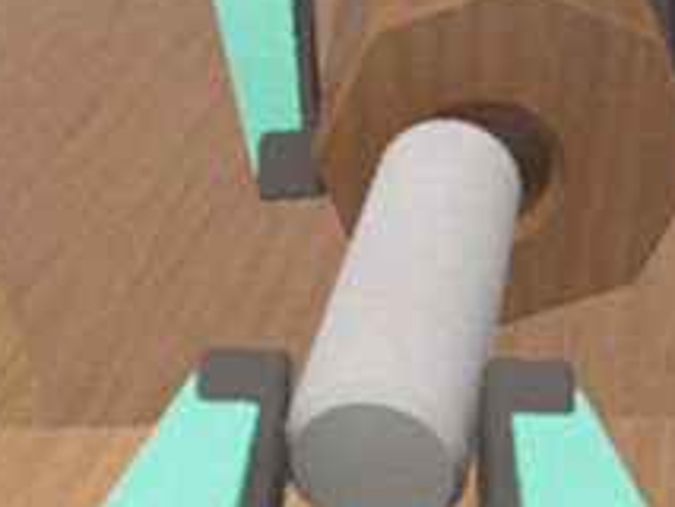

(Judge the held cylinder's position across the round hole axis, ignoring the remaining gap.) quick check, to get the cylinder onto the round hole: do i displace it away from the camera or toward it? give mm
away from the camera, 3 mm
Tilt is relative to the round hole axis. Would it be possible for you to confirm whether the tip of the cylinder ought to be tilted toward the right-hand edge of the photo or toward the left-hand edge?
It ought to be tilted toward the left-hand edge.
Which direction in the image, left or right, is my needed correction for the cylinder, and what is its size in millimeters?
Right, 4 mm
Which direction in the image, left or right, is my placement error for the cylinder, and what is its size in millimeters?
Left, 4 mm
